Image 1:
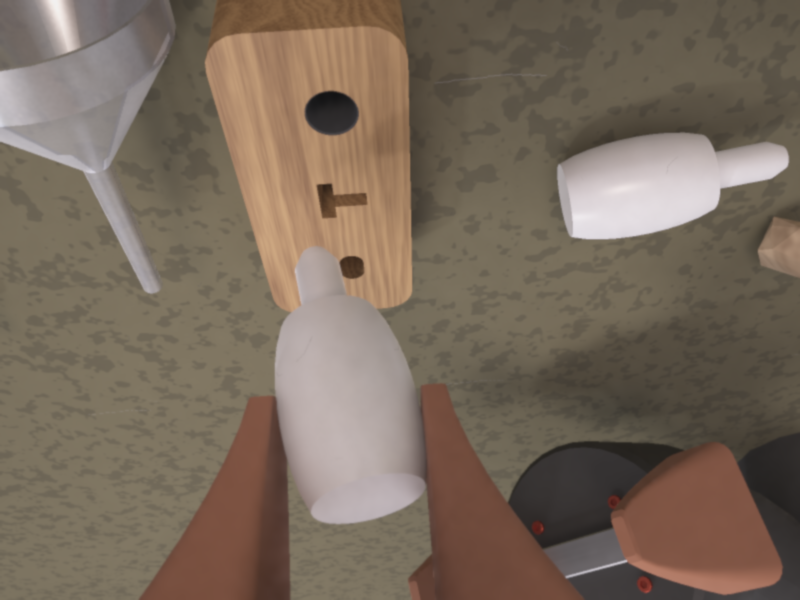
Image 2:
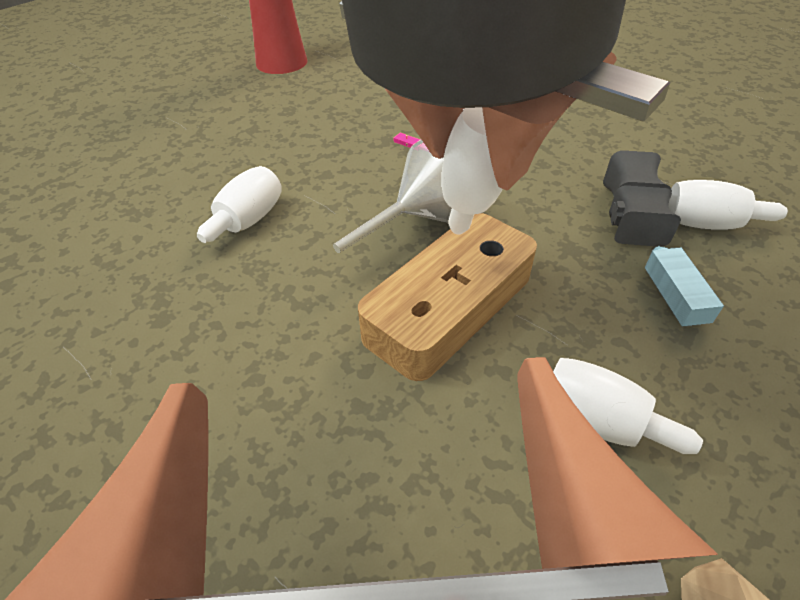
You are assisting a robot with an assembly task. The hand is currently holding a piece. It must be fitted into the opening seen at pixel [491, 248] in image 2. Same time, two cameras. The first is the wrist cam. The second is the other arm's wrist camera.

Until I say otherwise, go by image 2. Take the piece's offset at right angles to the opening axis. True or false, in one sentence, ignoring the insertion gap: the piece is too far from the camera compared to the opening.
False, it is not too far from the camera.
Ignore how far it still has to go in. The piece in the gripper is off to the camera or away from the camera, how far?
To the camera, 14.5 mm.
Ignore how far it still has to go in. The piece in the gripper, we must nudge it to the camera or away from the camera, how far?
Away from the camera, 14.5 mm.
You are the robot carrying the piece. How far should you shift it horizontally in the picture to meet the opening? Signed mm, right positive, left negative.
+16.5 mm
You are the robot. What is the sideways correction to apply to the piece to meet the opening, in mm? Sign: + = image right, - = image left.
+16.5 mm
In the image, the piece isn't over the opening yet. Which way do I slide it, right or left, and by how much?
Right, 16.5 mm
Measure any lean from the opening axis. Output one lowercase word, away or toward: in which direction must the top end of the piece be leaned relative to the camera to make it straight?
away
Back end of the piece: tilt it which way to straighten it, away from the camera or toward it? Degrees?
Away from the camera, 5.5°
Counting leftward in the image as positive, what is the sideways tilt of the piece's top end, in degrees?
-8.5°
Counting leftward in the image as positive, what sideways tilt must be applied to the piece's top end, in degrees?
8.5°
